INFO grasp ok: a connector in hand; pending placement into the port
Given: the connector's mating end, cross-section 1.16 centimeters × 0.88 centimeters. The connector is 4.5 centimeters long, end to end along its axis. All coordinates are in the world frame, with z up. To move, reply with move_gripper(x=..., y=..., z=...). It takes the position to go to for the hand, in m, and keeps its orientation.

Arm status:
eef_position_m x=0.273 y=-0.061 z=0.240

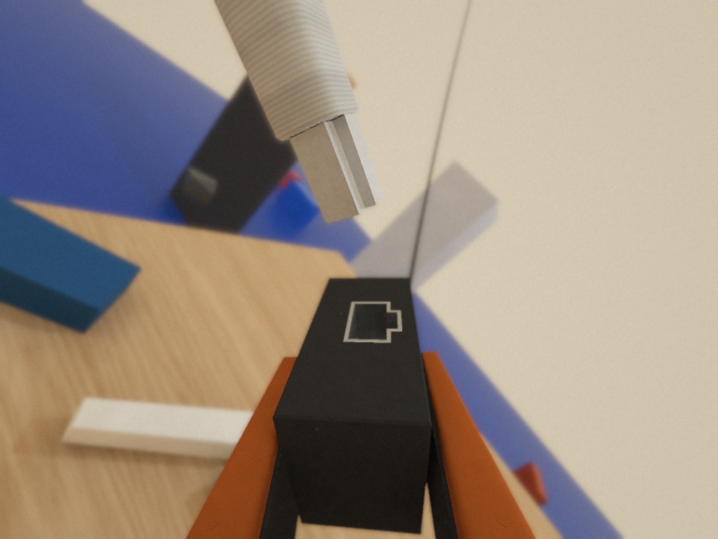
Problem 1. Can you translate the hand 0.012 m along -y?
move_gripper(x=0.273, y=-0.073, z=0.240)
